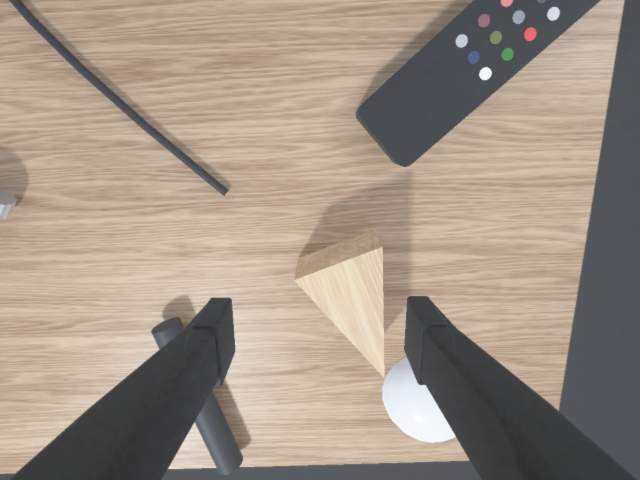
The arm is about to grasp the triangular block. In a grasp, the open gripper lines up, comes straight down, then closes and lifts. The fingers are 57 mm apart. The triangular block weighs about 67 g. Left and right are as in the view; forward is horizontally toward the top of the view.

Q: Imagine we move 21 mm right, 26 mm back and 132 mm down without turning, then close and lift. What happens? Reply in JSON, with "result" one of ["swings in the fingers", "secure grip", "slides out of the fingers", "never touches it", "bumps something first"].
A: {"result": "bumps something first"}

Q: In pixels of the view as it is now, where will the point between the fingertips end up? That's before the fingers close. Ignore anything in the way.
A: (350, 266)

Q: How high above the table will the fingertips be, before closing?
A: 19 mm
